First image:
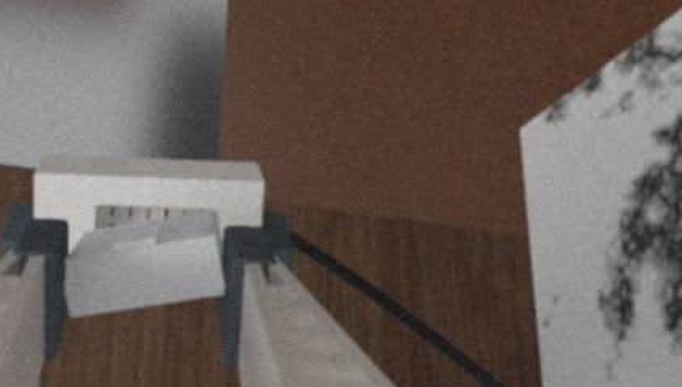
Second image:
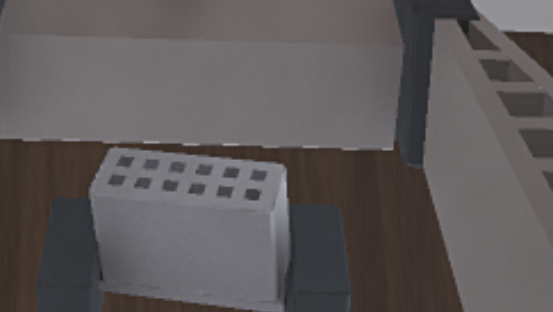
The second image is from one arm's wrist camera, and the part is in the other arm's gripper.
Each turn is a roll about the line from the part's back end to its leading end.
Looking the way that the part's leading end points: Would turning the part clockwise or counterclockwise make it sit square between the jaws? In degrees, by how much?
14 deg clockwise
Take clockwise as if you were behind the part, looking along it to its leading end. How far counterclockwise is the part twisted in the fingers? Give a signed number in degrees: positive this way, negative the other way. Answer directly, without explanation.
14
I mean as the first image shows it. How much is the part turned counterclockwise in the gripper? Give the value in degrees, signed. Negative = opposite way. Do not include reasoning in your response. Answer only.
14
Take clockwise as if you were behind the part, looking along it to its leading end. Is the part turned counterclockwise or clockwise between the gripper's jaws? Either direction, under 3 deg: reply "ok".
counterclockwise
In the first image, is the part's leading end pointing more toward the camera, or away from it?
away
